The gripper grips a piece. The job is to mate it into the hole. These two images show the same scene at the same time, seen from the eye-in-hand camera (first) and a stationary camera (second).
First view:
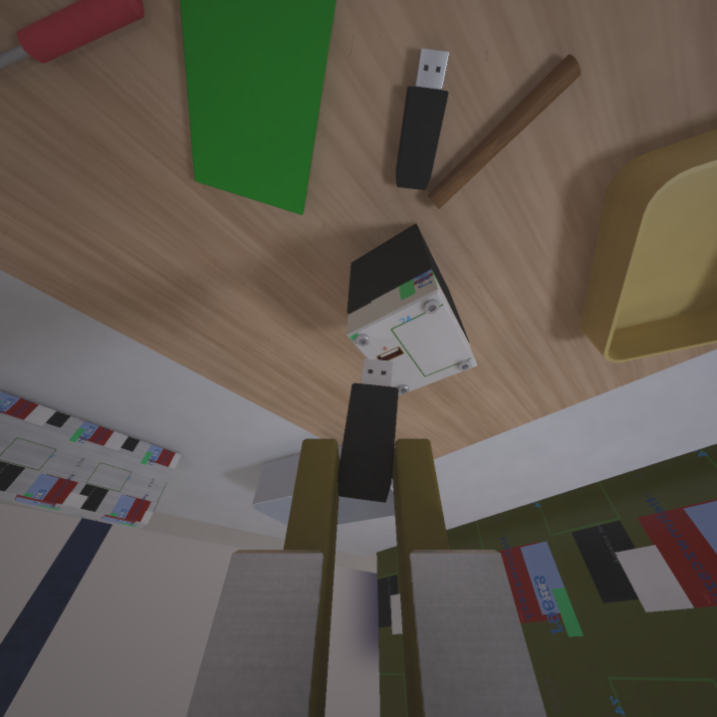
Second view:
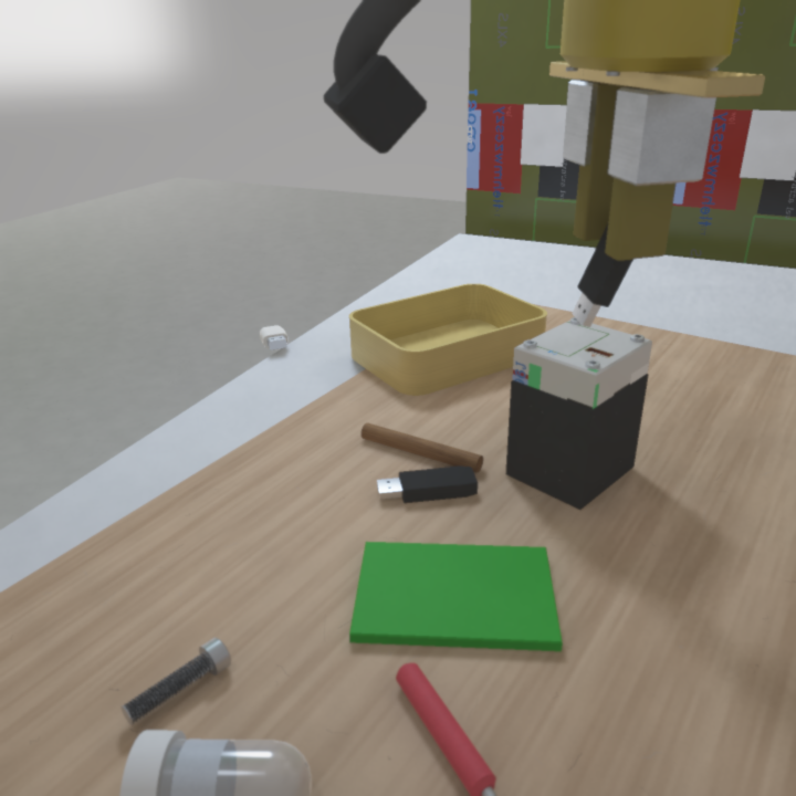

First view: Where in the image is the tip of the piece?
(378, 362)
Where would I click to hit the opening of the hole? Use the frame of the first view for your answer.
(390, 355)
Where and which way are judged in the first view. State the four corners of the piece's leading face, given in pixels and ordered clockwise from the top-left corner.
(363, 358), (393, 361), (392, 366), (364, 363)
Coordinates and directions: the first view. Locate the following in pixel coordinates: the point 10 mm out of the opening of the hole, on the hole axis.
(391, 369)
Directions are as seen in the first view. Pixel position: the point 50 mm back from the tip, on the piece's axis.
(363, 494)
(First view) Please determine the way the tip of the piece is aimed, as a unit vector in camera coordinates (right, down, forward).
[0.12, -0.88, 0.46]
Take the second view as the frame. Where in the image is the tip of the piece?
(580, 320)
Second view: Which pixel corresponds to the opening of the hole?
(599, 352)
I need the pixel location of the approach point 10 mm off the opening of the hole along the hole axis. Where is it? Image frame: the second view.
(601, 333)
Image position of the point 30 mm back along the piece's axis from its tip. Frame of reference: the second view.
(610, 261)
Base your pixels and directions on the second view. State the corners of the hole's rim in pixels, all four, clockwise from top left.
(584, 350), (590, 347), (613, 354), (608, 357)
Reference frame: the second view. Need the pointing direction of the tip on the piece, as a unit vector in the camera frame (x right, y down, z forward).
[-0.31, 0.82, 0.48]
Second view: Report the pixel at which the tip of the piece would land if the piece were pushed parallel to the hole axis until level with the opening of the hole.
(576, 361)
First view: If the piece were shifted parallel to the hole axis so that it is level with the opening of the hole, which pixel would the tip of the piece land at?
(377, 330)
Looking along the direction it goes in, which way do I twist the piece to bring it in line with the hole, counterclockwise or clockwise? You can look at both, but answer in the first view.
Twist it 32° counterclockwise.
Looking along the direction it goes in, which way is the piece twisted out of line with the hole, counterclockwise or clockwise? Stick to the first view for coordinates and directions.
It's twisted 32° clockwise out of line.
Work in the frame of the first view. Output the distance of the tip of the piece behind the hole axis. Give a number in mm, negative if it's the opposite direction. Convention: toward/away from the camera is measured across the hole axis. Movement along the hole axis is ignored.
-16
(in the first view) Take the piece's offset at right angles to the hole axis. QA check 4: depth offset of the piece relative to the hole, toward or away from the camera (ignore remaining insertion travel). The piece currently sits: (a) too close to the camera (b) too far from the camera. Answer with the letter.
a
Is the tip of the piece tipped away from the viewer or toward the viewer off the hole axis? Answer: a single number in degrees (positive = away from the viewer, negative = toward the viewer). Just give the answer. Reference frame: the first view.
-18
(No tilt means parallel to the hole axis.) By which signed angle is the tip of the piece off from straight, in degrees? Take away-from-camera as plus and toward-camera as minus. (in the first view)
-18°
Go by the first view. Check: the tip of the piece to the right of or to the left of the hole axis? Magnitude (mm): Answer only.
Left, 5 mm
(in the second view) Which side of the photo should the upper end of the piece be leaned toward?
The left.
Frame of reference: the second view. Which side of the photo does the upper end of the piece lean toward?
The right.
